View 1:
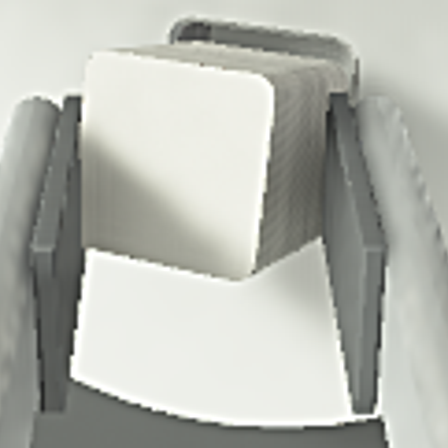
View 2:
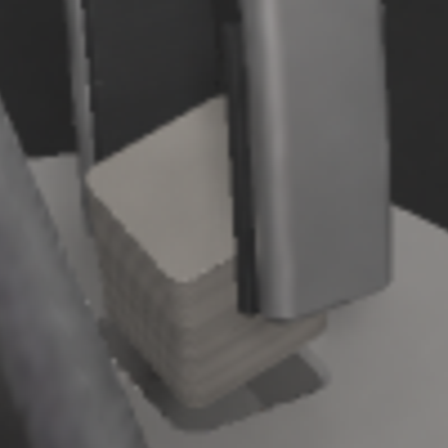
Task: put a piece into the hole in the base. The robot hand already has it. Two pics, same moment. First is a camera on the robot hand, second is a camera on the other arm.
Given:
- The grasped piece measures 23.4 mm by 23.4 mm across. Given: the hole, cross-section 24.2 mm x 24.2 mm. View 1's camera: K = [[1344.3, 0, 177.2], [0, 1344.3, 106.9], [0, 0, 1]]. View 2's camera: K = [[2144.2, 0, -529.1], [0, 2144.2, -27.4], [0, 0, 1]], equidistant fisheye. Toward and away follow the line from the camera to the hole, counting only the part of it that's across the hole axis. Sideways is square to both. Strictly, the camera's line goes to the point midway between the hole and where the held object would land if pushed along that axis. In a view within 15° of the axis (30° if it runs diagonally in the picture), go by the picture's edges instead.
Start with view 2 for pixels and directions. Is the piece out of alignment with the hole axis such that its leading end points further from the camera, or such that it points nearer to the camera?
further
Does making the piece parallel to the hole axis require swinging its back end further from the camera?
yes
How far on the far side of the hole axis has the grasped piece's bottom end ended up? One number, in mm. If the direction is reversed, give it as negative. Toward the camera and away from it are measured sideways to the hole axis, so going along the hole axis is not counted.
1.1
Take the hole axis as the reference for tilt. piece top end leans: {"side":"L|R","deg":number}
{"side":"L","deg":10}
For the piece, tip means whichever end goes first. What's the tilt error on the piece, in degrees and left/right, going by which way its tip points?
10° right
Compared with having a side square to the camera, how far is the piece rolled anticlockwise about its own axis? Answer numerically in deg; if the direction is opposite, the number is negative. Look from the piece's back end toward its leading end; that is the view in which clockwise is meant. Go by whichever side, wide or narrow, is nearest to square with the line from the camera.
30
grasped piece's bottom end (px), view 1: [253, 139]
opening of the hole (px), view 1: [258, 118]
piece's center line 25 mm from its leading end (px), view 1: [175, 162]
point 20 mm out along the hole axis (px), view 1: [210, 182]
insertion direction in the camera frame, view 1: [0.35, -0.38, 0.86]
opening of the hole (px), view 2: [211, 352]
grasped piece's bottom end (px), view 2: [215, 315]
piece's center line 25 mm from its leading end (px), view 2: [204, 195]
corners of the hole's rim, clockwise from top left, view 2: [91, 325], [234, 279], [331, 379], [185, 432]
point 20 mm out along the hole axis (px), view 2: [232, 236]
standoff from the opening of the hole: 5.7 mm
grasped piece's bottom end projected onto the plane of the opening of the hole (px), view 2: [209, 347]
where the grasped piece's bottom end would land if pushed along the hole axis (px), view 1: [266, 122]
